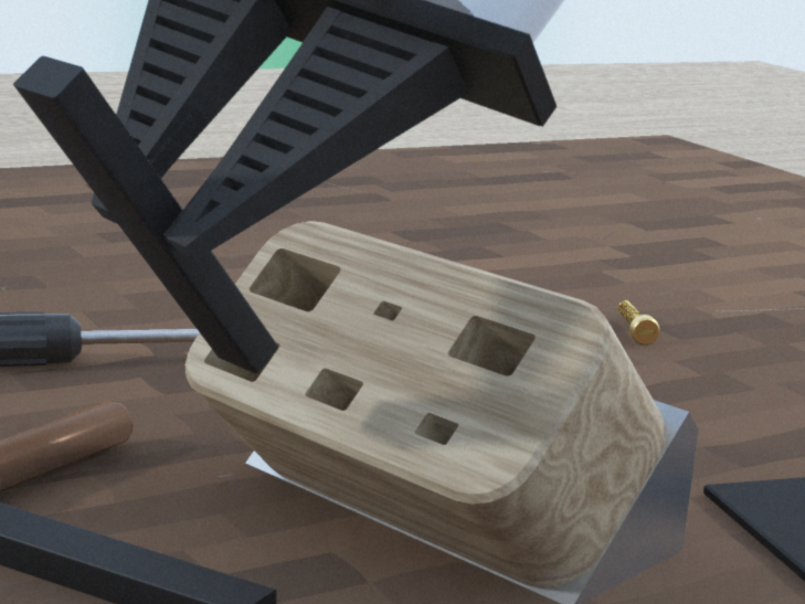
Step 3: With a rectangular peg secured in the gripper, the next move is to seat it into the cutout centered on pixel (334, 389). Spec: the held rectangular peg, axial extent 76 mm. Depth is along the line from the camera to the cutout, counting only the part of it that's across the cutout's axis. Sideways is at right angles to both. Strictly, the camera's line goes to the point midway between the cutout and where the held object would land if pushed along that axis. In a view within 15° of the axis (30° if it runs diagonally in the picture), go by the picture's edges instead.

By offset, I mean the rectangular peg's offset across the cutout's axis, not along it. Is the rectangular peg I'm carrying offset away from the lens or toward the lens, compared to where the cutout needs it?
It's offset toward the lens.
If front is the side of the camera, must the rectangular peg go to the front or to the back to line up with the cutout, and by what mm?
To the back, 2.8 mm.
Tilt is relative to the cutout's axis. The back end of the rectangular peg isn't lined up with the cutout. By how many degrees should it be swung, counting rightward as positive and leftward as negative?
-5°
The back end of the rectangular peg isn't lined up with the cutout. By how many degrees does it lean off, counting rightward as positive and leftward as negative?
+5°
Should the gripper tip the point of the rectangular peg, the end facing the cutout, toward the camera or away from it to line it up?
Away from it
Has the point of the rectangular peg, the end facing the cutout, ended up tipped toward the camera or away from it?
Toward the camera
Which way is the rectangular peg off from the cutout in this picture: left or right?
left
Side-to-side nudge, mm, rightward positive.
8.4 mm
